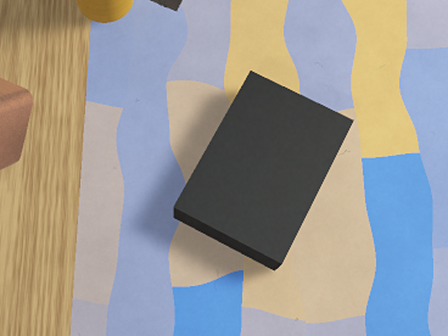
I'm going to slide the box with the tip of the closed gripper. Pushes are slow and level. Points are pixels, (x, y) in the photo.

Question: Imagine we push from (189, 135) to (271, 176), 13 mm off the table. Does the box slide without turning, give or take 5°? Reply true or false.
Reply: true
